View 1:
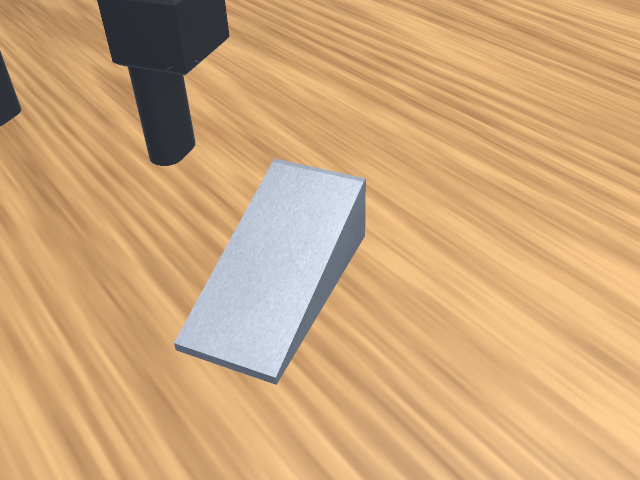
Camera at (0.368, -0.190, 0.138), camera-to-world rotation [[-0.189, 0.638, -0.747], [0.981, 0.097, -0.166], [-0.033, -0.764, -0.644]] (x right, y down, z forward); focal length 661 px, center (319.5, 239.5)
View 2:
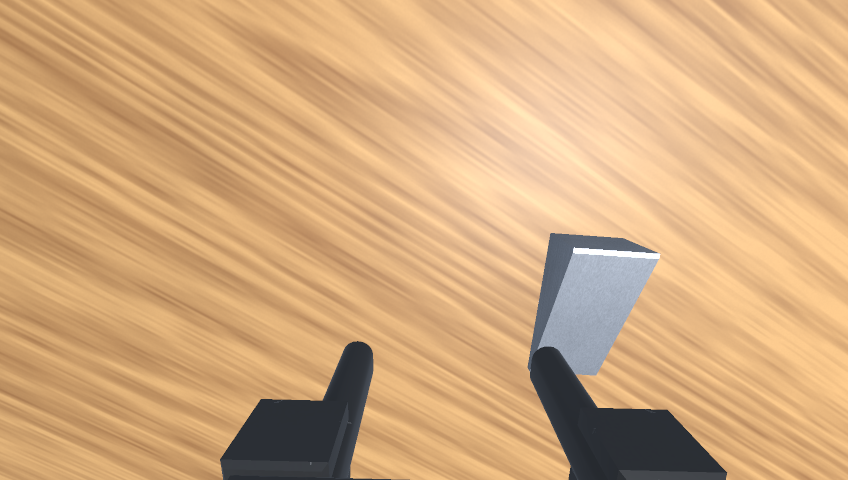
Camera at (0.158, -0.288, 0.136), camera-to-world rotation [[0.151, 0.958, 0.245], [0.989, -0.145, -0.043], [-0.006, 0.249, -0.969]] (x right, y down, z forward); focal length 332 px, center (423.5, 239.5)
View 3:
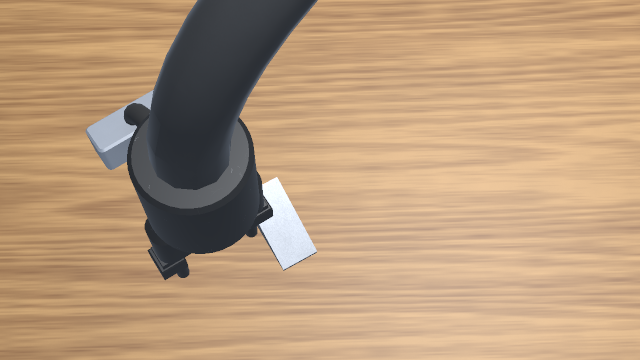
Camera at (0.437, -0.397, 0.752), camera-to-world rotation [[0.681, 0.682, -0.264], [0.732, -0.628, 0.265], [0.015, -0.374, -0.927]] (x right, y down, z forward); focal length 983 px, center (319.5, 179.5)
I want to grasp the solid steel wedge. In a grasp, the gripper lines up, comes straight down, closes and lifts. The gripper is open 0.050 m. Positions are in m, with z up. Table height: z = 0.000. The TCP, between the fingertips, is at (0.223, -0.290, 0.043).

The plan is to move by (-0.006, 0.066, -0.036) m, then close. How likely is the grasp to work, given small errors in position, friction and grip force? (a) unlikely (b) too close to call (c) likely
c

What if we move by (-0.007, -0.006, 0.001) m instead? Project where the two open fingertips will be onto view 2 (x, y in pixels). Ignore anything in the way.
(348, 347) and (509, 351)

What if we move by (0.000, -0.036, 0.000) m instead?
(264, 376) and (419, 380)

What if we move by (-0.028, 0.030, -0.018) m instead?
(450, 249) and (594, 253)

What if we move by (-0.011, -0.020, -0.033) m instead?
(334, 296) and (456, 299)
